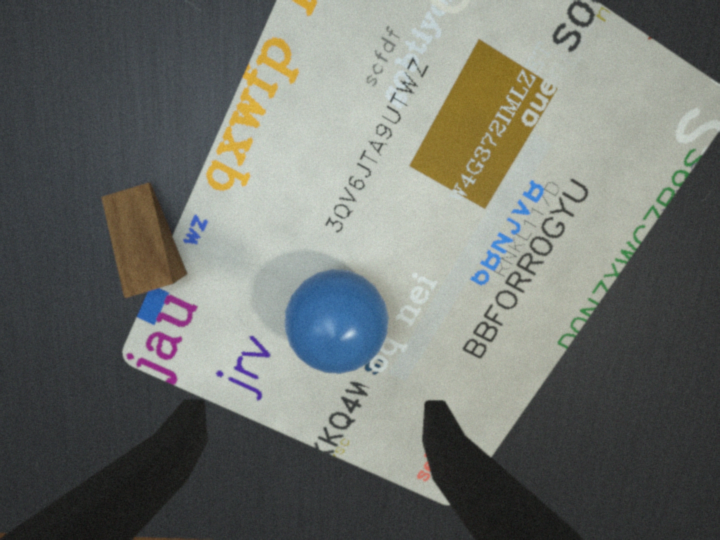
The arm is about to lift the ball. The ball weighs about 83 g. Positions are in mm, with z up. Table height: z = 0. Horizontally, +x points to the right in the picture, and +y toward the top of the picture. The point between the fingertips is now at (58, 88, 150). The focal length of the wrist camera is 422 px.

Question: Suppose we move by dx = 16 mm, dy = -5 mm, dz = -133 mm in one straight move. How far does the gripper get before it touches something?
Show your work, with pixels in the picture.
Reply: Path of the gripper's tip: (315, 422) to (355, 309)
Height above the table: 150 mm to 17 mm
After 107 mm, a finger hits the ball at (286, 332).
Answer: About 107 mm

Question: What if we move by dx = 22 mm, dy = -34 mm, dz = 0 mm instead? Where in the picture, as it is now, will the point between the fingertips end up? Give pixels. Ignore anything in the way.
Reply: (378, 502)

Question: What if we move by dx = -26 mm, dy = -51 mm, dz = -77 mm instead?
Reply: (281, 423)
